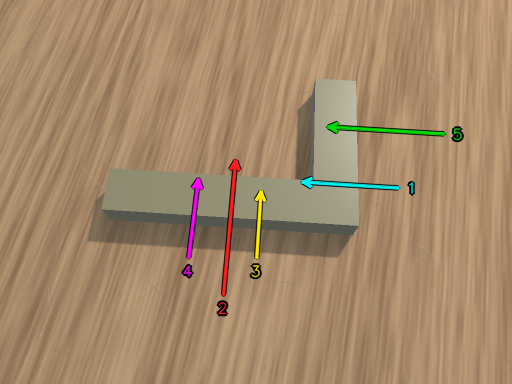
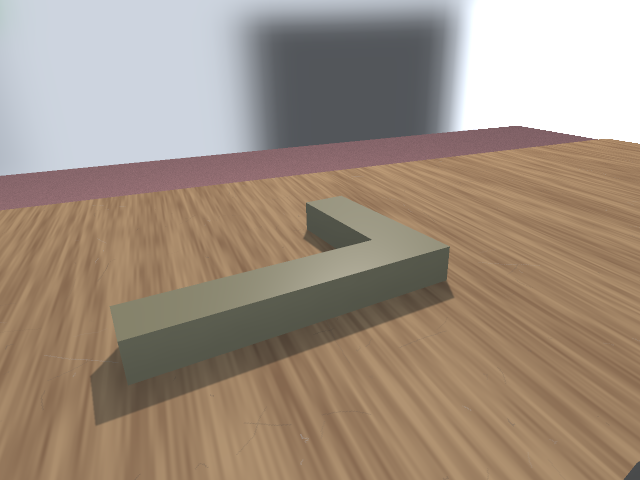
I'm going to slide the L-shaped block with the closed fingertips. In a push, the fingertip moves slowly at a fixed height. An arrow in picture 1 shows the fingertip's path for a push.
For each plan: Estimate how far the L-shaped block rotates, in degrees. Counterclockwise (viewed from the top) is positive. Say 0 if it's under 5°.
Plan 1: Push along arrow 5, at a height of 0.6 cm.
14
